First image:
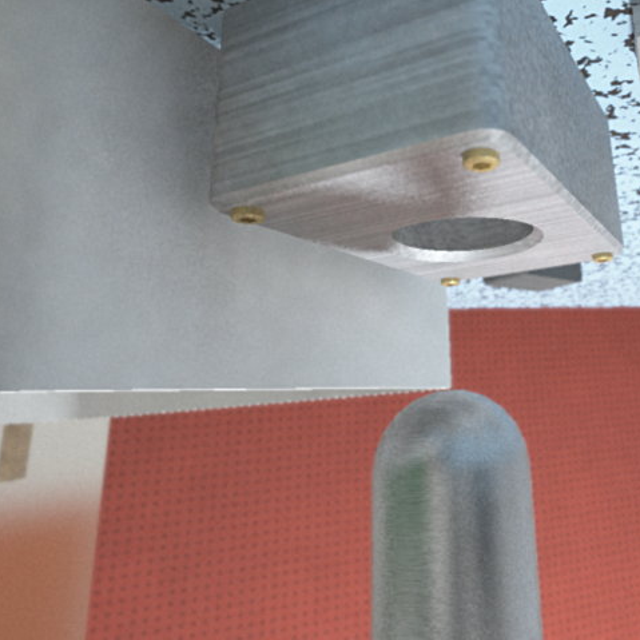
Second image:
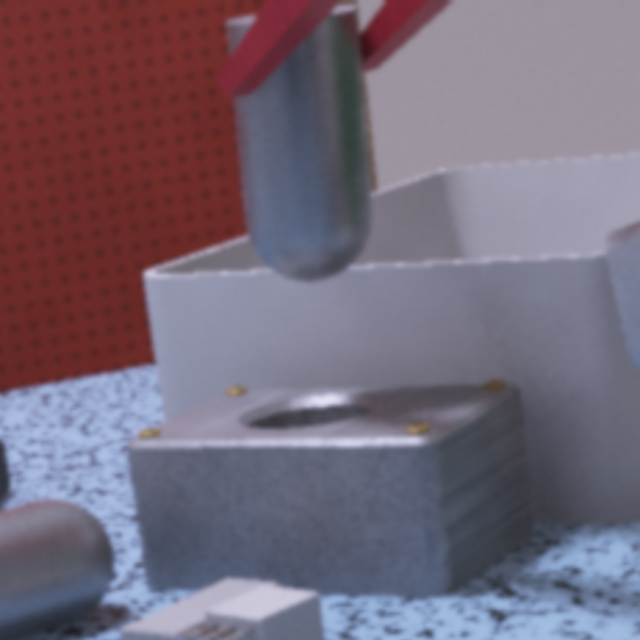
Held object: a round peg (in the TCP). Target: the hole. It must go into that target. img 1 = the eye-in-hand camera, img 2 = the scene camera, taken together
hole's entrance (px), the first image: [464, 242]
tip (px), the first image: [449, 391]
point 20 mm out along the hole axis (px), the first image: [468, 335]
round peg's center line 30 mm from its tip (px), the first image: [455, 563]
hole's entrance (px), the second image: [309, 411]
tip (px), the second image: [314, 279]
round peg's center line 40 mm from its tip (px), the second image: [299, 105]
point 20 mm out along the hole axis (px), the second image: [299, 328]
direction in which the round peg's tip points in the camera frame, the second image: [0.12, 0.93, 0.34]
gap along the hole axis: 30.8 mm
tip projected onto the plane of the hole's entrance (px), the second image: [329, 408]
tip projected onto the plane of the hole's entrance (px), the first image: [443, 240]
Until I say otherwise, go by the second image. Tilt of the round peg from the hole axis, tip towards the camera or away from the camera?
away
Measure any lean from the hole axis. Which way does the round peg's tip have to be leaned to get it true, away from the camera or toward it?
Toward
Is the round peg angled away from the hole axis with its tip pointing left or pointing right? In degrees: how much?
left, 1.6°
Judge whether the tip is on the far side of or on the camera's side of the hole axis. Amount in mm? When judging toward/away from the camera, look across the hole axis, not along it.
far side, 0.6 mm
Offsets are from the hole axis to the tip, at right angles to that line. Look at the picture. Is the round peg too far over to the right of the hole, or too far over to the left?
right
